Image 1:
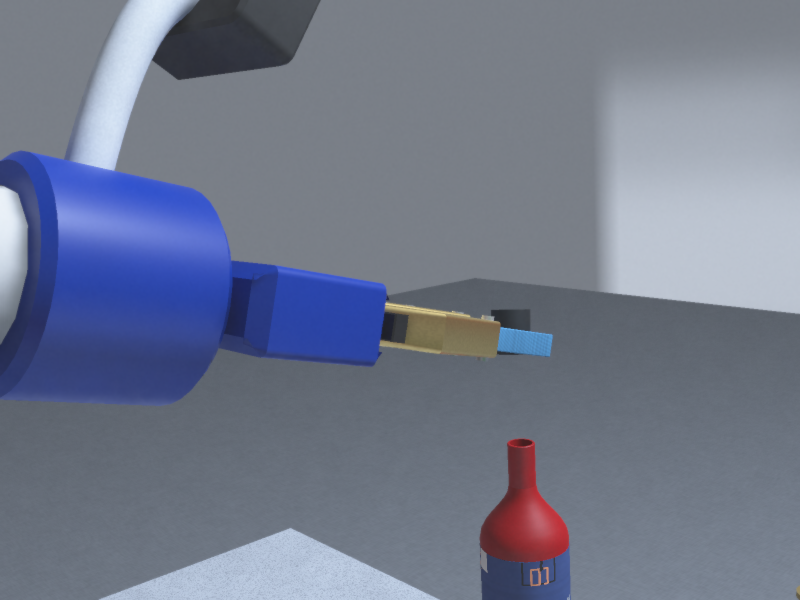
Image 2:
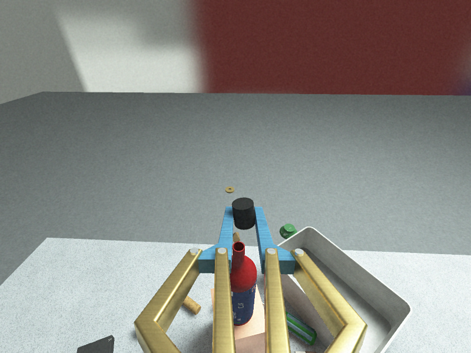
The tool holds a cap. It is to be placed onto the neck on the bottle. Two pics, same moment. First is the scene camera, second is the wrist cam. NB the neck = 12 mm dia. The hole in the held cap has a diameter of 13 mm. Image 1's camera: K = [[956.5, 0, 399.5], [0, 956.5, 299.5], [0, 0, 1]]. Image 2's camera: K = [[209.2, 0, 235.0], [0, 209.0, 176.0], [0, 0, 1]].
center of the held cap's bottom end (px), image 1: (511, 353)
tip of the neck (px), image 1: (520, 442)
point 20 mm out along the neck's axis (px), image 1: (519, 398)
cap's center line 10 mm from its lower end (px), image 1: (510, 330)
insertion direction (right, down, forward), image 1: [0.05, 0.98, 0.17]
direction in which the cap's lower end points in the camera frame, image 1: [0.01, 1.00, -0.01]
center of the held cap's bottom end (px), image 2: (244, 223)
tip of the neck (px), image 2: (238, 246)
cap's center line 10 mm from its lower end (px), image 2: (243, 212)
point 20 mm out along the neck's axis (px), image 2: (238, 232)
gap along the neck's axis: 42 mm
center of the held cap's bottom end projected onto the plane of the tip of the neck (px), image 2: (243, 255)
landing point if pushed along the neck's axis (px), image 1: (514, 450)
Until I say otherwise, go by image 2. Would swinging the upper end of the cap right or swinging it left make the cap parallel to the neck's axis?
right
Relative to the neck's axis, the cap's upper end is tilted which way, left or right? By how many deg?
6.2 degrees left
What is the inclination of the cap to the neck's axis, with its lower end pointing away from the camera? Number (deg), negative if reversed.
-8.6
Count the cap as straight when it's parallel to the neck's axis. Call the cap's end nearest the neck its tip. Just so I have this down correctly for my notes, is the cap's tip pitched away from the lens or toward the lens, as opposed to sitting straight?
Toward
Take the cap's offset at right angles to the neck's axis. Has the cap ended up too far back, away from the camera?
No
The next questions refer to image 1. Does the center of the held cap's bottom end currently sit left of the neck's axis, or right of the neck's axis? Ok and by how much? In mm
3 mm left
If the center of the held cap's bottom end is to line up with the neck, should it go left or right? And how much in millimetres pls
3 mm right
